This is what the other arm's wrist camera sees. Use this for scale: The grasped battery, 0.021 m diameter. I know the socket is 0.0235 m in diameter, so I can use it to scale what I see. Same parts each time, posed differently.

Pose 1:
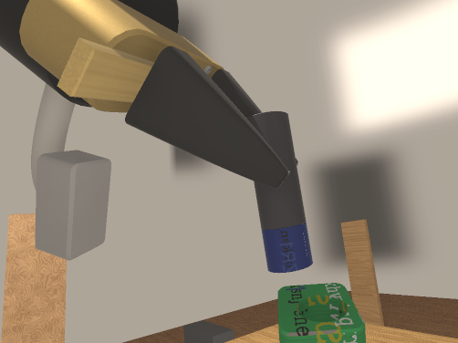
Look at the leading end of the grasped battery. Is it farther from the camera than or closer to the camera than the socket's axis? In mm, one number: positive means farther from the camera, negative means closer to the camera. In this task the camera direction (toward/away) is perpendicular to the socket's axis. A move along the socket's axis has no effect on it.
1
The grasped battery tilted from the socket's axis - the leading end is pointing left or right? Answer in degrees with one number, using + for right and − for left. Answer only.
6
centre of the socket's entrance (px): [321, 307]

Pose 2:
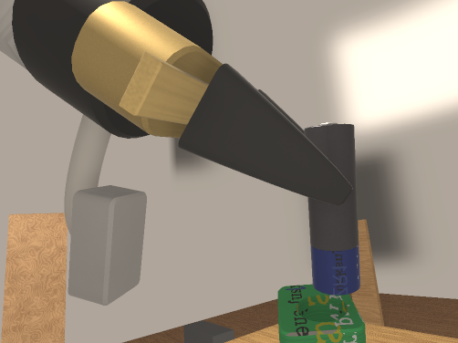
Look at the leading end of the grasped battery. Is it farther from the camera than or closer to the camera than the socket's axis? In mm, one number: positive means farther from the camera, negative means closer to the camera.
-1
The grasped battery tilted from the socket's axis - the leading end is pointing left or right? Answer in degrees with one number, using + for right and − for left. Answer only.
0
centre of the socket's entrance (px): [321, 307]

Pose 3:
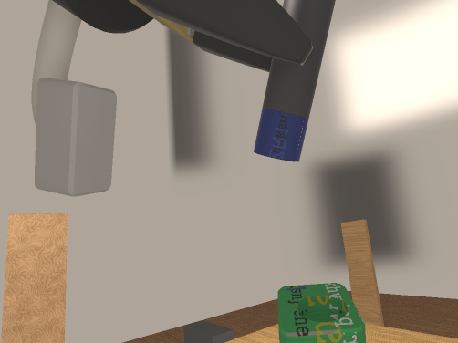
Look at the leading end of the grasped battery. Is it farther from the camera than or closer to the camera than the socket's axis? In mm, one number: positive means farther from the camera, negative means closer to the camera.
3
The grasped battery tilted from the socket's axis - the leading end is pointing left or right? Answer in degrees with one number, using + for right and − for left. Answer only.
-16
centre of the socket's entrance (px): [321, 307]

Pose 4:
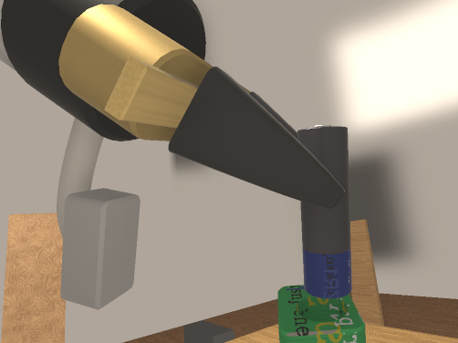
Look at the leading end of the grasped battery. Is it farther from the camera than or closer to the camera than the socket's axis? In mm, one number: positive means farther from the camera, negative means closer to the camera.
-2
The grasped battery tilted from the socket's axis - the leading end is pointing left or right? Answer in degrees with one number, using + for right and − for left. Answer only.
-1
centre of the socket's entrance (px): [321, 307]

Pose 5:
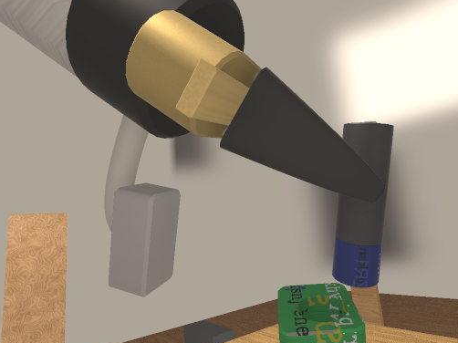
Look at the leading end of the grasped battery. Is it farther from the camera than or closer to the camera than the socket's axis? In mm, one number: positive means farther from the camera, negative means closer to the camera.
6
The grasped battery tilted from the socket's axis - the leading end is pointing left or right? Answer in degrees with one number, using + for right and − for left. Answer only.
-7
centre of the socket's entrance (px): [321, 307]
